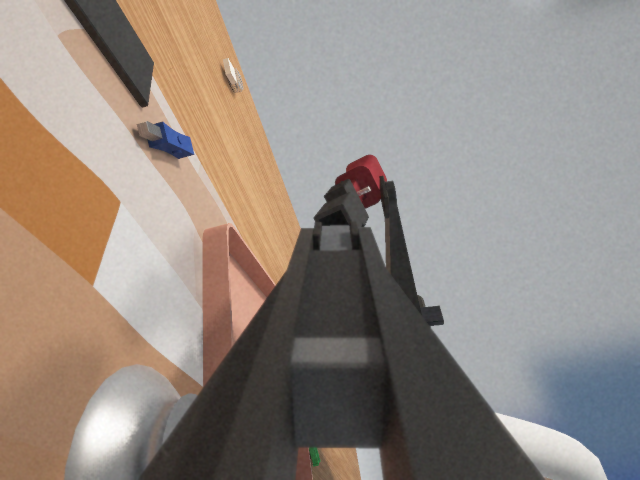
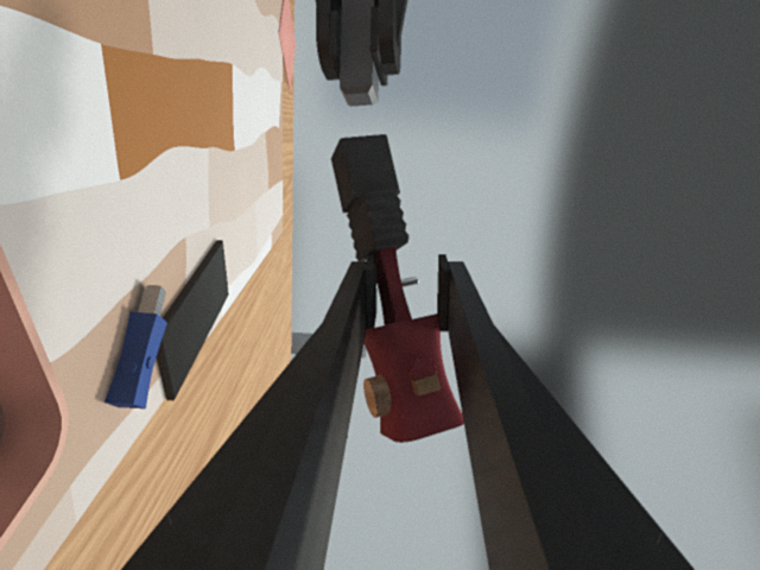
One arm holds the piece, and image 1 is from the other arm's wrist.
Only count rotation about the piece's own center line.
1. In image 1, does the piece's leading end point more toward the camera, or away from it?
Toward
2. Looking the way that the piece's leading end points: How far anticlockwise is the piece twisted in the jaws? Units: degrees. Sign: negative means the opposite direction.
-21
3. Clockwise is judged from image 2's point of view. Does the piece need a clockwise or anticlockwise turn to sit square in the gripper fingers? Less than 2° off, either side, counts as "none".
Anticlockwise
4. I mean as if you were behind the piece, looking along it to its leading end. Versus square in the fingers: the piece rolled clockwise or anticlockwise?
Clockwise
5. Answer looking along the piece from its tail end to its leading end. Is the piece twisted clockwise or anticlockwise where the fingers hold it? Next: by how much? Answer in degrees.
21° clockwise
